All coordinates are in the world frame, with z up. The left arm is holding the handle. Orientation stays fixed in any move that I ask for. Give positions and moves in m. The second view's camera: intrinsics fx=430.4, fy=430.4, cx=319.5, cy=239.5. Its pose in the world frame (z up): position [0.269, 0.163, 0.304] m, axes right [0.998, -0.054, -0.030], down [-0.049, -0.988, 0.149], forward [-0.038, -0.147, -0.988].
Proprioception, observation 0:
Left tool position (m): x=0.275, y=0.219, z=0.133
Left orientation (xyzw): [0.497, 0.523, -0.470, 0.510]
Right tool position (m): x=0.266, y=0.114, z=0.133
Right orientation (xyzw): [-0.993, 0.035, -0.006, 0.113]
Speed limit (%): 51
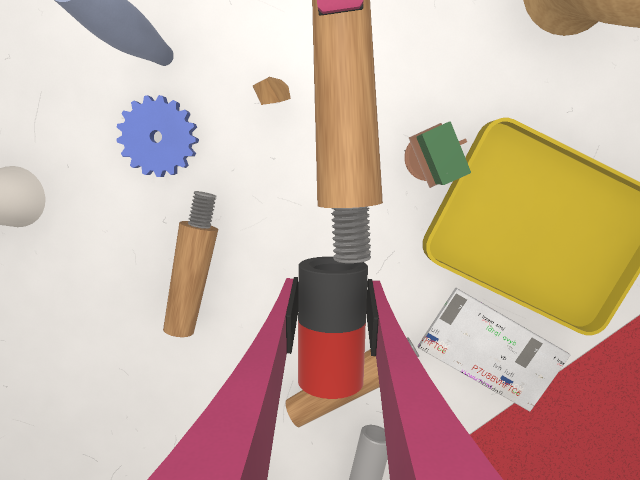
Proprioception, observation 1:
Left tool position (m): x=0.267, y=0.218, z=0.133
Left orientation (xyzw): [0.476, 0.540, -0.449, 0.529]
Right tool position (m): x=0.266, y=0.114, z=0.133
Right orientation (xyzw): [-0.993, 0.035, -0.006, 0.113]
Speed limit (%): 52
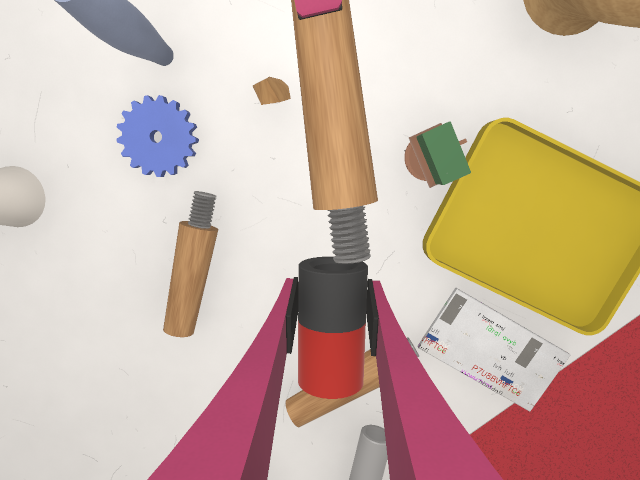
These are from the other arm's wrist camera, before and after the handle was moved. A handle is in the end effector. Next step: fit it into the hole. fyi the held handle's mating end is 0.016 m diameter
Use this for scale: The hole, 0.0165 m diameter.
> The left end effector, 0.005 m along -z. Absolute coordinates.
x=0.267, y=0.218, z=0.128

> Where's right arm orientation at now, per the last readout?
[-0.993, 0.035, -0.006, 0.113]
